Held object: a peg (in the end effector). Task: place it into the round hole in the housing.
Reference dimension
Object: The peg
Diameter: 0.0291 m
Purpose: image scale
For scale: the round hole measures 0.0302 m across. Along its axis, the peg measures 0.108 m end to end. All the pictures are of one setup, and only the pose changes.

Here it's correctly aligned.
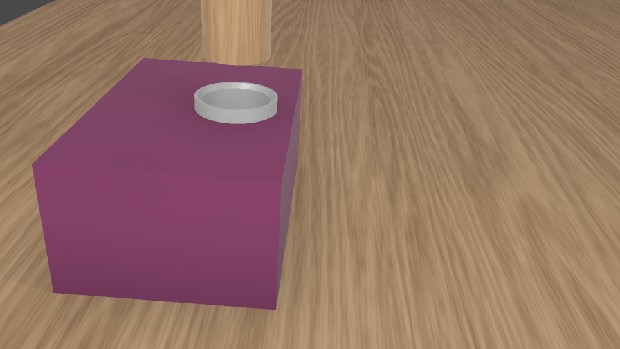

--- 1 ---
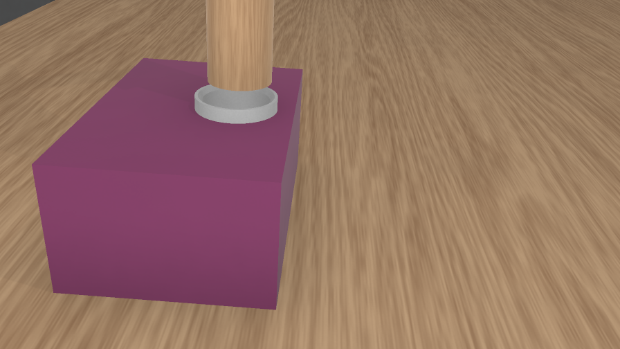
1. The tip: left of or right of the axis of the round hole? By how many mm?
Right, 1.5 mm
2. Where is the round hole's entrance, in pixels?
(236, 95)
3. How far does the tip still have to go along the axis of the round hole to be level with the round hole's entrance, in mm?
4.4 mm

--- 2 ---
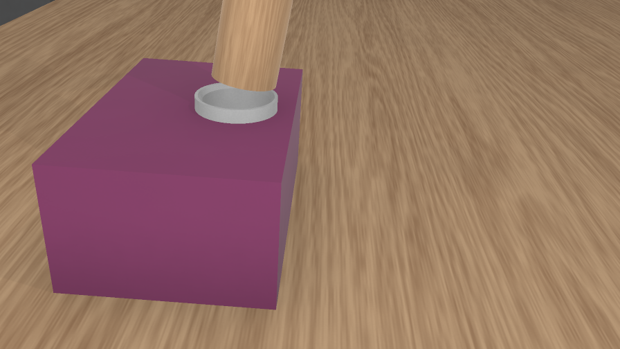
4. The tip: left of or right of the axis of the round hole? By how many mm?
Right, 3.3 mm
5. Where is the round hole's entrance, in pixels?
(236, 95)
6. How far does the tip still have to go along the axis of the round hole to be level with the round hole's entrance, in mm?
6.2 mm

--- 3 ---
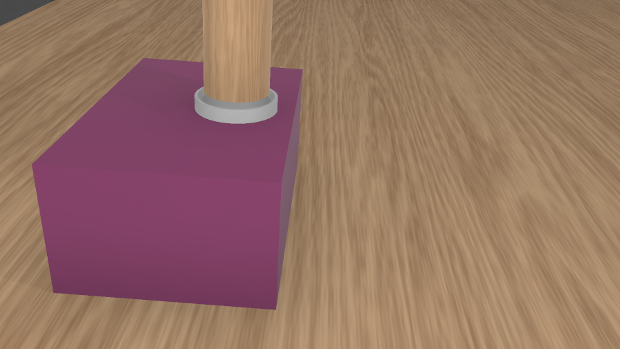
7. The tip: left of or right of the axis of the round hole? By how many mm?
Right, 0.1 mm
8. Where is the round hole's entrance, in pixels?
(236, 95)
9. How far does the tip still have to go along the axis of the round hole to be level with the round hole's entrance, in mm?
1.8 mm

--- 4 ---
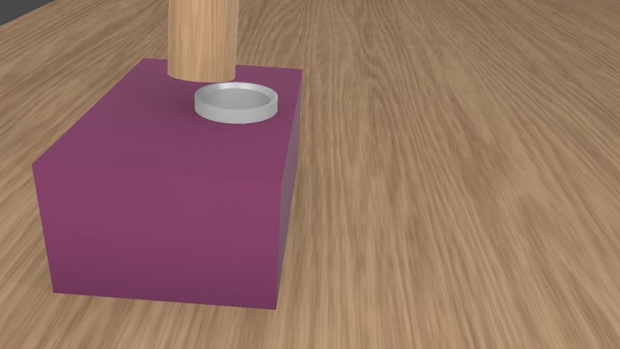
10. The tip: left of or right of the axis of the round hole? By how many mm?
Left, 15.3 mm
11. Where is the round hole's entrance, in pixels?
(236, 95)
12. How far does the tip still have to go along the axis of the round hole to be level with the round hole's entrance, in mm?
8.5 mm

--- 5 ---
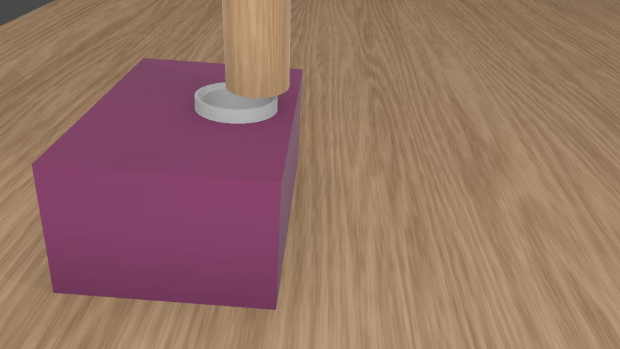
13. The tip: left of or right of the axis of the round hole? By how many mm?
Right, 9.4 mm
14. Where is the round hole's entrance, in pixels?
(236, 95)
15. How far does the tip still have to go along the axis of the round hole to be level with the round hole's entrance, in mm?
2.2 mm

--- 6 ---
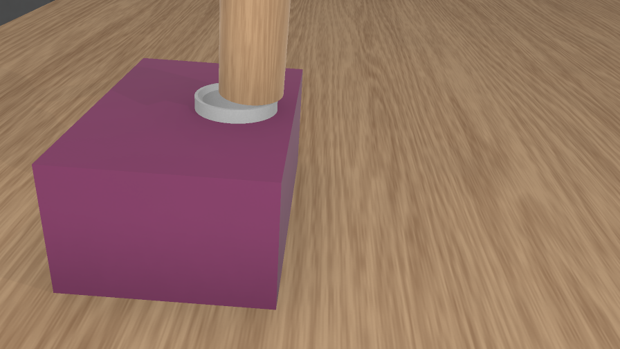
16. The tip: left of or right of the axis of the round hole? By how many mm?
Right, 6.5 mm
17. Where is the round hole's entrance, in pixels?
(236, 95)
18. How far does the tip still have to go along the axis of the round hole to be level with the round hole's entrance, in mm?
1.4 mm

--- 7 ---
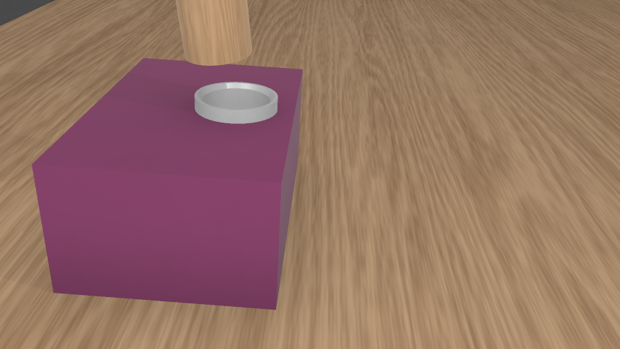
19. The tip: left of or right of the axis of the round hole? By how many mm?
Left, 7.8 mm
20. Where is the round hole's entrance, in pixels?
(236, 95)
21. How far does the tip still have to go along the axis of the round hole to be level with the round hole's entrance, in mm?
18.4 mm
